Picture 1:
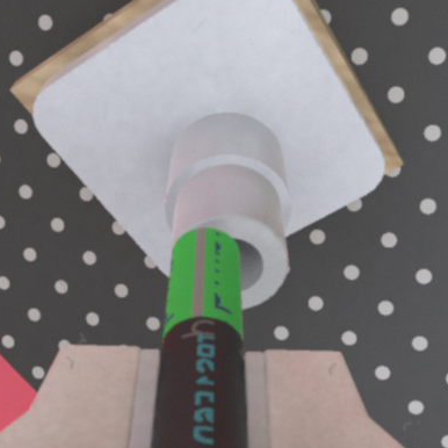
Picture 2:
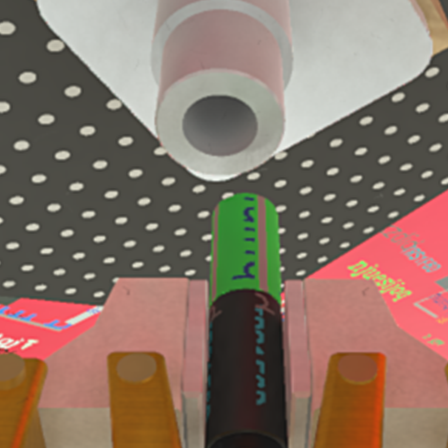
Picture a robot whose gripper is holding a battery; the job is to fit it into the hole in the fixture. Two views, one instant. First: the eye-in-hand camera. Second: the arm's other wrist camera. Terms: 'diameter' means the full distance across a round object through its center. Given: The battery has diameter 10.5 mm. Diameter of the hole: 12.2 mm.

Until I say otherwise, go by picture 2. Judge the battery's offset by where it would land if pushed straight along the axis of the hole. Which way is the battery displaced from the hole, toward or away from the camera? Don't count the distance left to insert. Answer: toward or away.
away
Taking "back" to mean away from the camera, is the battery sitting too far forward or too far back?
too far back
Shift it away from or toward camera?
Toward
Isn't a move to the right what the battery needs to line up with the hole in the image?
No
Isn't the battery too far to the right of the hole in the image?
Yes
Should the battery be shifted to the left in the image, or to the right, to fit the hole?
It should be shifted to the left.
